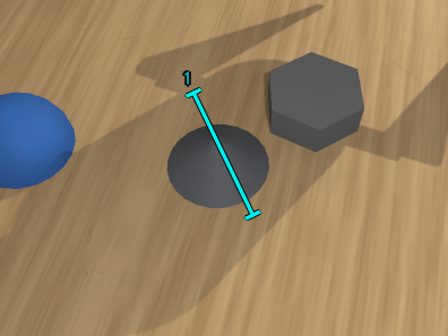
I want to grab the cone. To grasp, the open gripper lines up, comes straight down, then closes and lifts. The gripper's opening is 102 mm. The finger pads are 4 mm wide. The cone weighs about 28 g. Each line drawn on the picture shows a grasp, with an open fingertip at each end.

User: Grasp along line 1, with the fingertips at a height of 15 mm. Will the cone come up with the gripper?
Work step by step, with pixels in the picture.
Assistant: Open fingertips: (193, 92) and (252, 215)
Way in: clear.
The fingers overlap it by 9 mm from their tips.
They meet a corner or a slope.
That's too steep for friction to hold.
Answer: No
